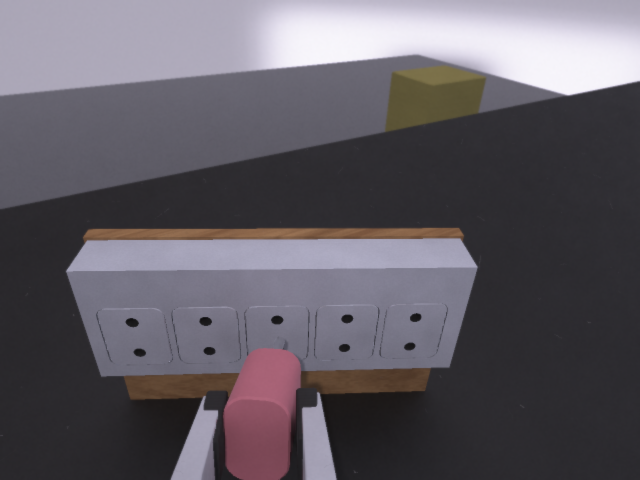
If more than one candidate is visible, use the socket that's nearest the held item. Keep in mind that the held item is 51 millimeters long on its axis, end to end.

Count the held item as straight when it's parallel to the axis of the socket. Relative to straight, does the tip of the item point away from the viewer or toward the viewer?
away
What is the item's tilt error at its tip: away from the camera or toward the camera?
The tip is off by 18° away from the camera.
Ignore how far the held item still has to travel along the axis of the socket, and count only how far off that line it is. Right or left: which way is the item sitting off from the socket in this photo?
right
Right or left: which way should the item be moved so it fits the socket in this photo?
left
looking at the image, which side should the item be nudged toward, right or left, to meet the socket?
left
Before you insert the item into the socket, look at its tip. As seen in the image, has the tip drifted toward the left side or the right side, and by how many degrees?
The right side, 8 degrees
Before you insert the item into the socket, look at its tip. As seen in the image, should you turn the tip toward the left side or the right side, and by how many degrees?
The left side, 8 degrees
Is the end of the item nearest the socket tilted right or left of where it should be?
right
